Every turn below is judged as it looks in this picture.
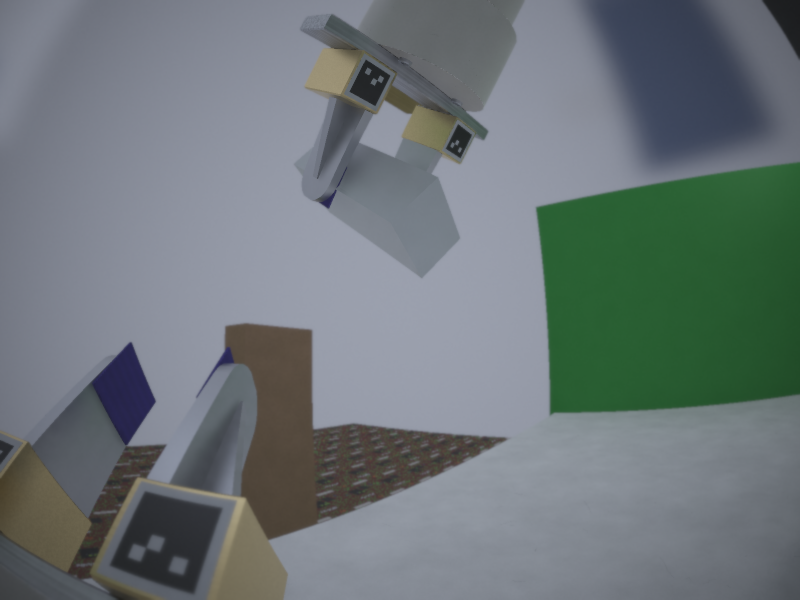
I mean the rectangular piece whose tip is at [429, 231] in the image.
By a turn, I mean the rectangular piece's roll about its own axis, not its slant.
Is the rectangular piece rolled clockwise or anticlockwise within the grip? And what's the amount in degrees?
Clockwise, 30°

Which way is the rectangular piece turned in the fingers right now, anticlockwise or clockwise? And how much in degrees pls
Clockwise, 30°

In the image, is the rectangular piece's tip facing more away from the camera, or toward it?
Toward
